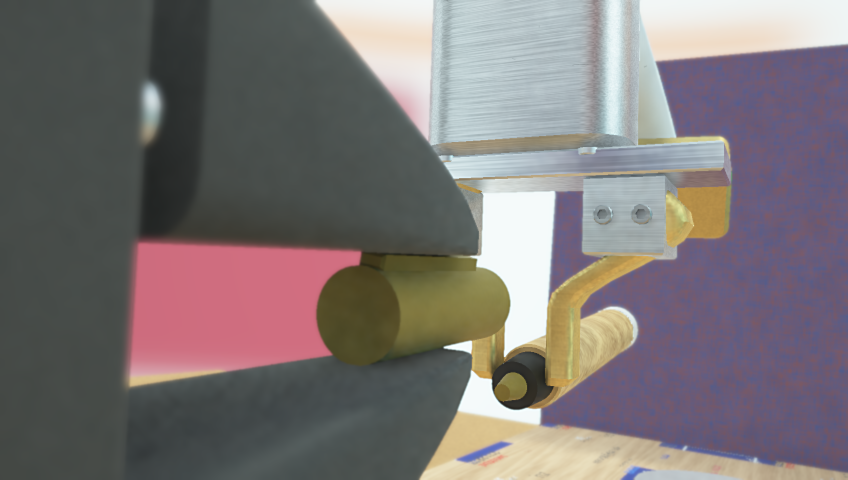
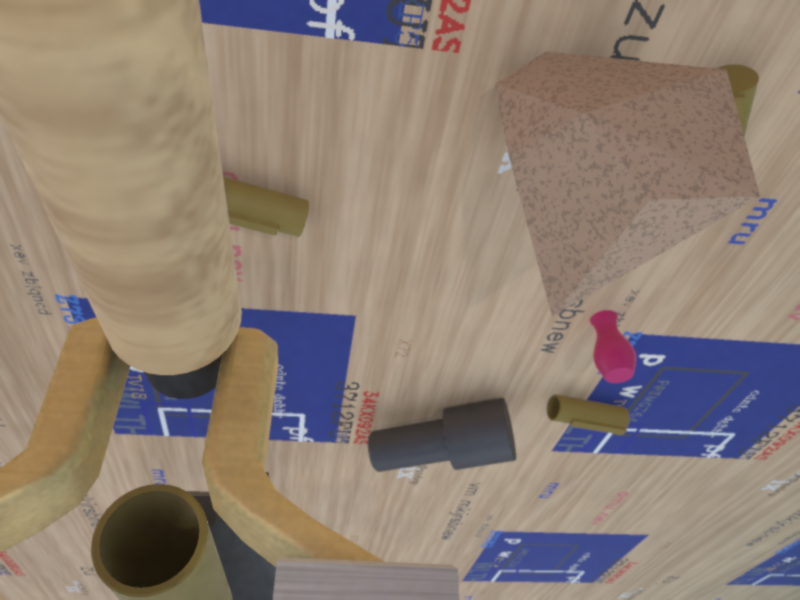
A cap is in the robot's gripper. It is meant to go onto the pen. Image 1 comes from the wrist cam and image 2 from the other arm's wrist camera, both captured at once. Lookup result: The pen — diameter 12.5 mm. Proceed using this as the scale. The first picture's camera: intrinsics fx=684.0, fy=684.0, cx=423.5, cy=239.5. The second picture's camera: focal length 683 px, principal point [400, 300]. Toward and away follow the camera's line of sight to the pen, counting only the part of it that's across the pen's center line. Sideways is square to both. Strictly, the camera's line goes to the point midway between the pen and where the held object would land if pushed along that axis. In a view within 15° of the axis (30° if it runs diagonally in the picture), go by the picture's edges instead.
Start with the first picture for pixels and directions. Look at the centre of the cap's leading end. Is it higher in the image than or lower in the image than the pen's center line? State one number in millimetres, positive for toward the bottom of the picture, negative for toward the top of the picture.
-19.9

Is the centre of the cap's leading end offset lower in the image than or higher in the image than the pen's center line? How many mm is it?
19.9 mm higher

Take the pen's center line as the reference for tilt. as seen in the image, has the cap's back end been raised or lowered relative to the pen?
it's been raised.

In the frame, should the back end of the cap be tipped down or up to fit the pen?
down
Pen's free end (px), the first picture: [502, 392]
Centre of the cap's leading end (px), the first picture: [477, 302]
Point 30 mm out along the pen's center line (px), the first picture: [442, 426]
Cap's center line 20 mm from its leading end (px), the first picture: [435, 306]
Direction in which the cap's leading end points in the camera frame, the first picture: [0.46, 0.04, 0.89]
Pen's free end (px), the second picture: [195, 385]
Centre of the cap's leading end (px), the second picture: [150, 537]
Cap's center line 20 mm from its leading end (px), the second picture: [171, 573]
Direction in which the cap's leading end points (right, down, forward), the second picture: [0.12, -0.57, -0.81]
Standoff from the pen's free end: 6.2 mm
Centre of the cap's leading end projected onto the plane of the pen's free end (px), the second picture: [141, 525]
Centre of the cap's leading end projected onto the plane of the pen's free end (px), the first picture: [488, 300]
